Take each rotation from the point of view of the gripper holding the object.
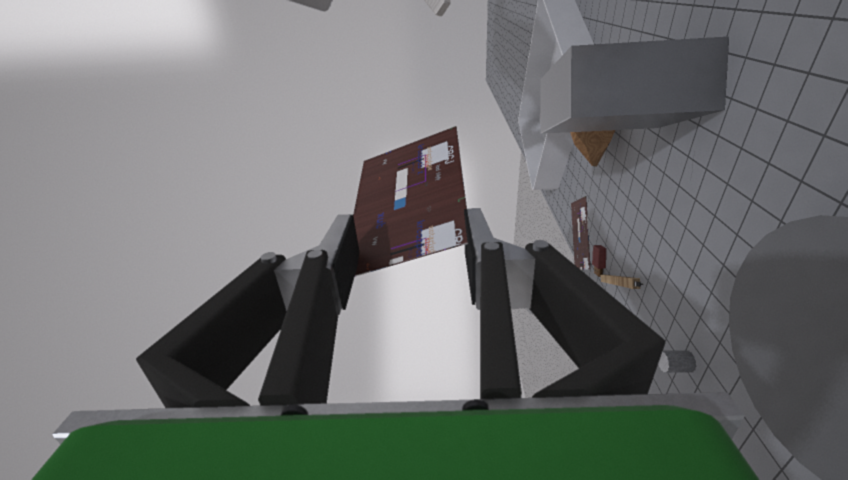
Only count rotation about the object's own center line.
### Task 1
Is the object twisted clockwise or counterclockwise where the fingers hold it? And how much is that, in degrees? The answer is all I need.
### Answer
Counterclockwise, 19 deg

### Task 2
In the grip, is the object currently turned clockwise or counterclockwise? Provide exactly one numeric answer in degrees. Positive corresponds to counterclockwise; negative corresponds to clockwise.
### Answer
19
